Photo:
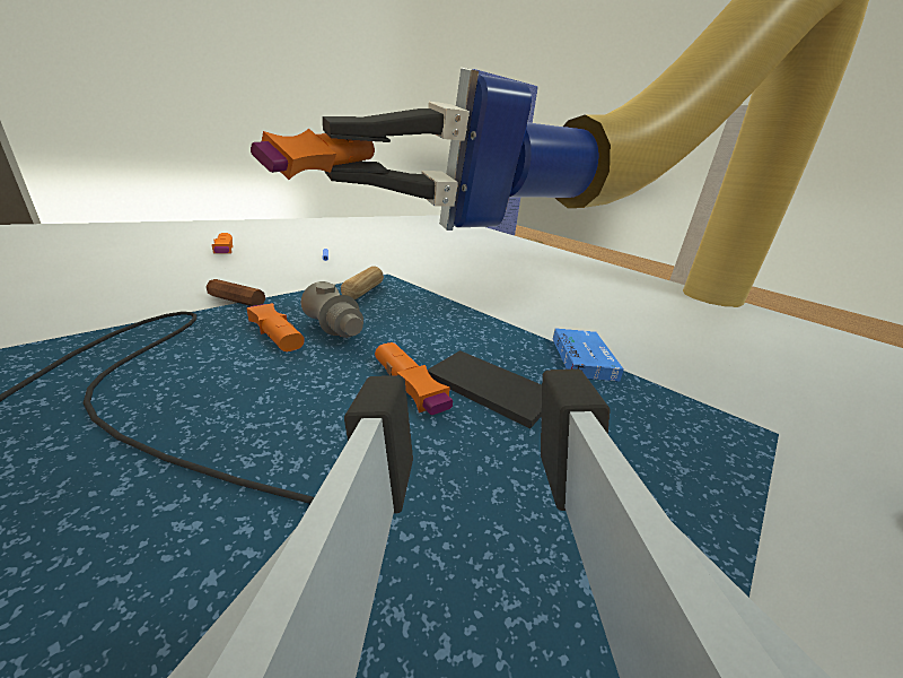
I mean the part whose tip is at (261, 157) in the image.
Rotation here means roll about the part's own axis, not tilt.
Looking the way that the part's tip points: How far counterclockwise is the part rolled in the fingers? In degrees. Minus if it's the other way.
24
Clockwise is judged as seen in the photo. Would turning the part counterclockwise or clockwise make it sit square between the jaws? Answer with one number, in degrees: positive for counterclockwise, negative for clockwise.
24
